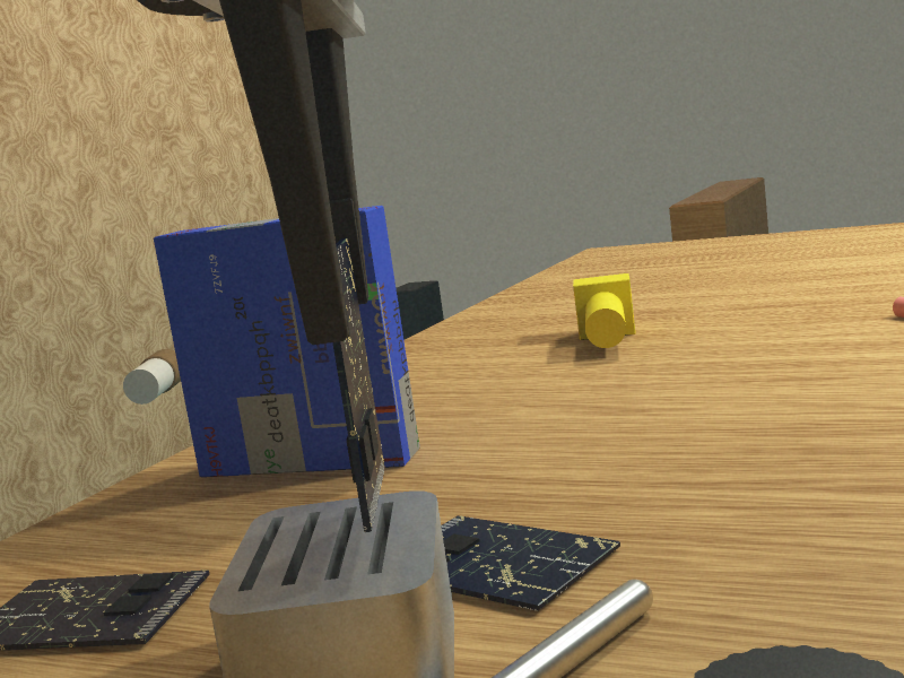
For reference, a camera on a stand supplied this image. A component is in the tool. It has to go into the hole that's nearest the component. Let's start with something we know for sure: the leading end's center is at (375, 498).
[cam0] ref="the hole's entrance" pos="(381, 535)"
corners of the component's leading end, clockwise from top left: (378, 470), (385, 469), (371, 531), (364, 532)
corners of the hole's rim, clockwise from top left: (381, 503), (393, 501), (381, 572), (367, 574)
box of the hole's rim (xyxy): [367, 501, 393, 574]
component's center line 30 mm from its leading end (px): (354, 370)
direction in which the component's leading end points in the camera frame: [0.14, 0.97, 0.18]
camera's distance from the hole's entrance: 24.0 cm
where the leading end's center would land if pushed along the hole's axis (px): (381, 535)
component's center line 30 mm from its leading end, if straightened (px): (355, 370)

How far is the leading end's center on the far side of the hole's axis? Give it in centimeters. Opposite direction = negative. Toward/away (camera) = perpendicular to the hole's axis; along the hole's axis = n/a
0.0

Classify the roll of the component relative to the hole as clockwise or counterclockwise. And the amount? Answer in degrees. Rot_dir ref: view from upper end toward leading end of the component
0°

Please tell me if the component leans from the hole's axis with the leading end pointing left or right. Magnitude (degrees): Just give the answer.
0°
